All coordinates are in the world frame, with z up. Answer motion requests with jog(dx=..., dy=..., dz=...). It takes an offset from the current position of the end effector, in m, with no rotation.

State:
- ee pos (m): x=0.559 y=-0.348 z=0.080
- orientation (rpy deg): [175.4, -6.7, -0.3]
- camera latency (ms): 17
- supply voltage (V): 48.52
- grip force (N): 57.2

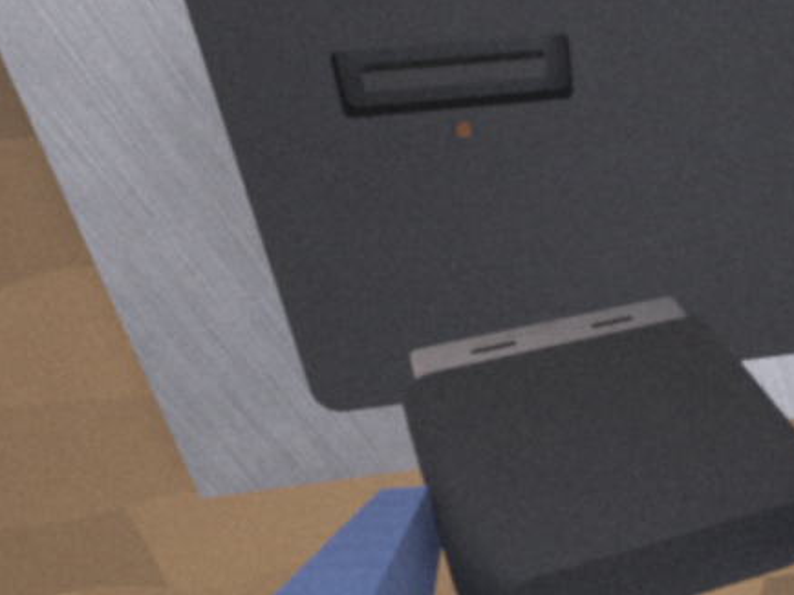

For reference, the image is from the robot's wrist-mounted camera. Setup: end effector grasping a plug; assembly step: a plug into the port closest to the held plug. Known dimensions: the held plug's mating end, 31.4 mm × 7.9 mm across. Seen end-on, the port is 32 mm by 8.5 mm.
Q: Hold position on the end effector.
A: jog(dx=0.000, dy=0.000, dz=0.000)
